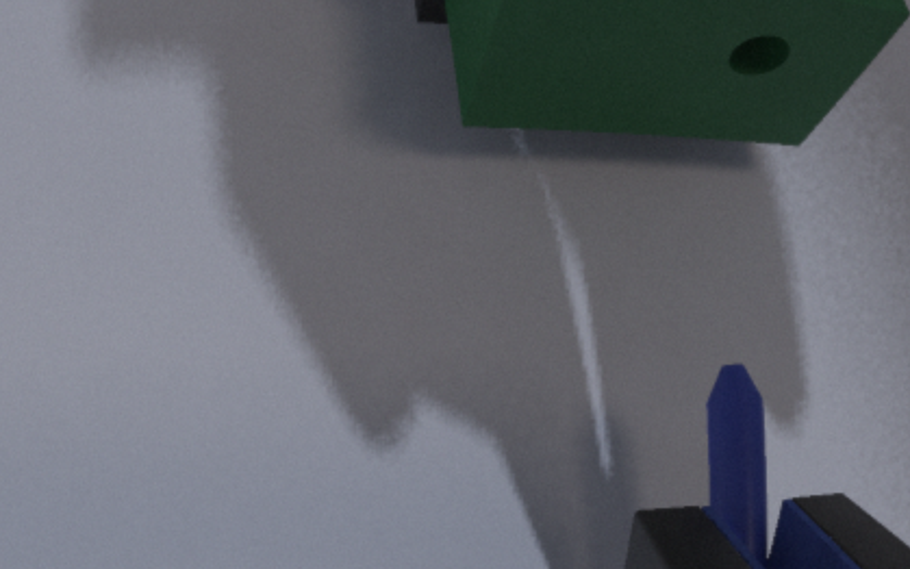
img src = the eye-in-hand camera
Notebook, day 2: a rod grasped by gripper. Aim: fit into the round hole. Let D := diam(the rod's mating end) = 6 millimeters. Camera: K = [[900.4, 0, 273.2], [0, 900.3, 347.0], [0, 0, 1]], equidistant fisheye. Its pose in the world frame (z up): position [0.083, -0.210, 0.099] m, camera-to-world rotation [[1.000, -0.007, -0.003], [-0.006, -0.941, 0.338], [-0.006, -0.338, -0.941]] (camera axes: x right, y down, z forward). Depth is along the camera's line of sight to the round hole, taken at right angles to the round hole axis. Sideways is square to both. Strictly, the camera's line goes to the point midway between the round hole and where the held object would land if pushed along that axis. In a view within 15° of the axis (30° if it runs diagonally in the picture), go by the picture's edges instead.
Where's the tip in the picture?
[732, 365]
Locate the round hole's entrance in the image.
[759, 55]
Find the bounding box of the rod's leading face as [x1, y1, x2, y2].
[721, 364, 743, 367]
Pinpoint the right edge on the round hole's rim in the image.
[789, 47]
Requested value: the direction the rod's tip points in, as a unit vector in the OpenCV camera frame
[0.00, -0.99, 0.16]
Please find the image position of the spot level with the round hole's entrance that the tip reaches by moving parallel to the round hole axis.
[669, 75]
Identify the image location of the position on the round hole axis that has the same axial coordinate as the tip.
[837, 346]
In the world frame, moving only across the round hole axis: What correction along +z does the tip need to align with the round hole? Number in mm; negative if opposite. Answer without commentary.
5.4
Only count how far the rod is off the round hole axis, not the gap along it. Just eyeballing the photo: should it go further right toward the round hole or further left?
It should go further right.
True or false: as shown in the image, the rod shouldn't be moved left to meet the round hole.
True
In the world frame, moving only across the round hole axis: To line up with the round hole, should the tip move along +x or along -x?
+x
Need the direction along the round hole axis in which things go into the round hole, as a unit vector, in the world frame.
[0.00, 1.00, 0.00]
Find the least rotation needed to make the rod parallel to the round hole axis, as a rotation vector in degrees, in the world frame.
[-11, 0, 1]
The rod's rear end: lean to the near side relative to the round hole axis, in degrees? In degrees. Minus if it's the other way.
-9
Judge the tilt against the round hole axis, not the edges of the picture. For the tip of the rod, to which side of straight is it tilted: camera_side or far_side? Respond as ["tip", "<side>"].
["tip", "camera_side"]
